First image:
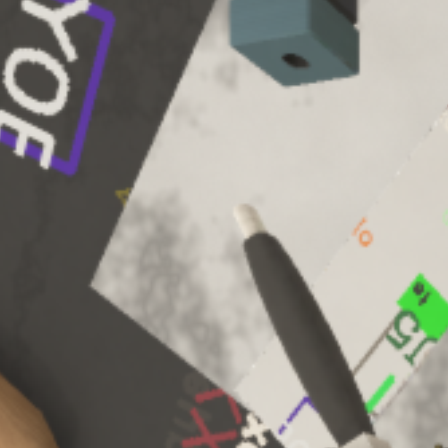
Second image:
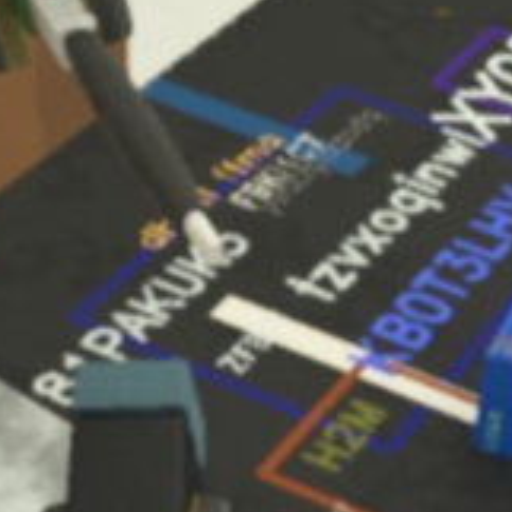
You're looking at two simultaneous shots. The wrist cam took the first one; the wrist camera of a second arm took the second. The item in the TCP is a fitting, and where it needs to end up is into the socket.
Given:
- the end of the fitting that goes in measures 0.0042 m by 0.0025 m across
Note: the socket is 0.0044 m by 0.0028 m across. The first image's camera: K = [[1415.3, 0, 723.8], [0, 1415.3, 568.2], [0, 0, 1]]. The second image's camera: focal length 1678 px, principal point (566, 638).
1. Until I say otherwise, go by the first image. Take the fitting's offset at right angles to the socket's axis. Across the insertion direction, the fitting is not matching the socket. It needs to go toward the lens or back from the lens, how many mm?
Toward the lens, 4 mm.
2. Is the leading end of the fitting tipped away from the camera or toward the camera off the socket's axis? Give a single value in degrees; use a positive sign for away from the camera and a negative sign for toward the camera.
16
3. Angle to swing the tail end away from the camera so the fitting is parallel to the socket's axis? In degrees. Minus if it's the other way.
16
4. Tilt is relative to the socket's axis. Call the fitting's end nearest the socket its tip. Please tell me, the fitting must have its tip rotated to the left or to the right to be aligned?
To the right.
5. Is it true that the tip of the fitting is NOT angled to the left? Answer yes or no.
no
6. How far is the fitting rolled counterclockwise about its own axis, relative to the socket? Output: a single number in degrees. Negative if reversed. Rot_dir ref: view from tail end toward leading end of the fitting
1
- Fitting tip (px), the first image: (244, 210)
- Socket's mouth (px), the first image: (296, 61)
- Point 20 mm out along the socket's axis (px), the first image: (297, 198)
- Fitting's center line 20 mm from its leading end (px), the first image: (301, 326)
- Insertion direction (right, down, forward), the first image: [-0.04, -0.99, 0.10]
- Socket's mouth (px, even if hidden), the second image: (142, 396)
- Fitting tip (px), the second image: (214, 255)
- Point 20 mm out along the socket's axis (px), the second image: (148, 264)
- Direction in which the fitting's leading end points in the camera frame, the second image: [0.52, 0.78, -0.35]
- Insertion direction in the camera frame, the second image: [0.08, 0.88, -0.46]
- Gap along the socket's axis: 21 mm
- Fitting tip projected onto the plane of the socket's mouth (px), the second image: (210, 391)
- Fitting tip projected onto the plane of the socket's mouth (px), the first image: (244, 68)
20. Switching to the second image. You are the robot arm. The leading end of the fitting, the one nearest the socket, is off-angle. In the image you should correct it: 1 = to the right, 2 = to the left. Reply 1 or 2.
2
